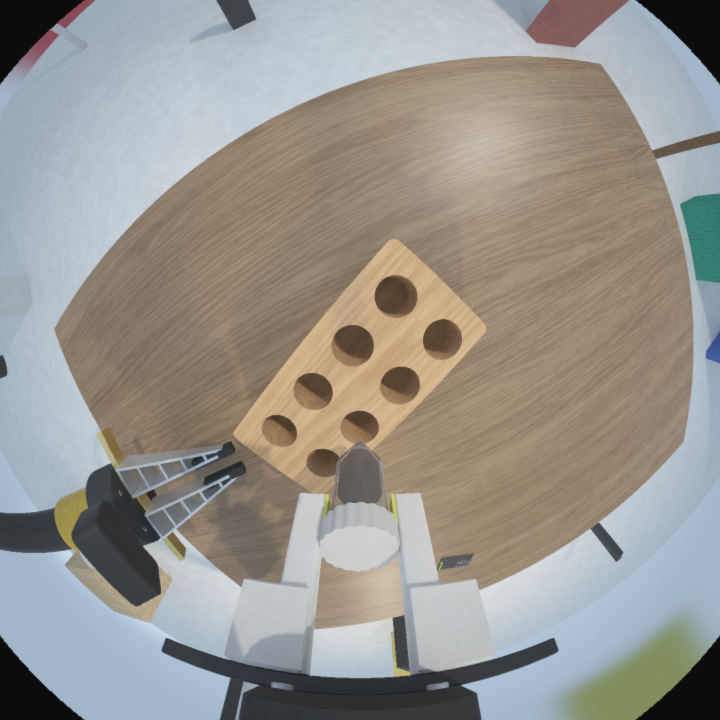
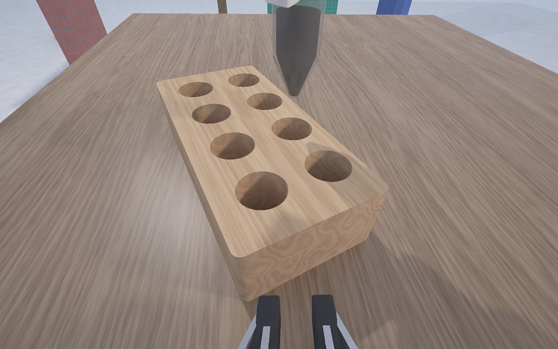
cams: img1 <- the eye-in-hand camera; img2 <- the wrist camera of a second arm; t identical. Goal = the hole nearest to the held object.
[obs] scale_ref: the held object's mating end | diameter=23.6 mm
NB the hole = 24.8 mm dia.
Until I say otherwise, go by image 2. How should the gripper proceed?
It's lined up and straight, so push it straight in.
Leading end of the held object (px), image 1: (359,445)
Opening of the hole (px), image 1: (359,427)
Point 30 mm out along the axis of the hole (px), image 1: (359,453)
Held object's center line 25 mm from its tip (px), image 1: (359,472)
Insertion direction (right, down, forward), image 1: [0.00, -0.26, 0.97]
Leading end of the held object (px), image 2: (294,95)
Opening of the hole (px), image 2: (291,128)
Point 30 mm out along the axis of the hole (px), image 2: (294,80)
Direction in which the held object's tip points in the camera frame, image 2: [-0.03, 0.73, 0.68]
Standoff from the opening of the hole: 21.5 mm
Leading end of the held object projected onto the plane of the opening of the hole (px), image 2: (292,128)
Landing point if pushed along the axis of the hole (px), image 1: (359,428)
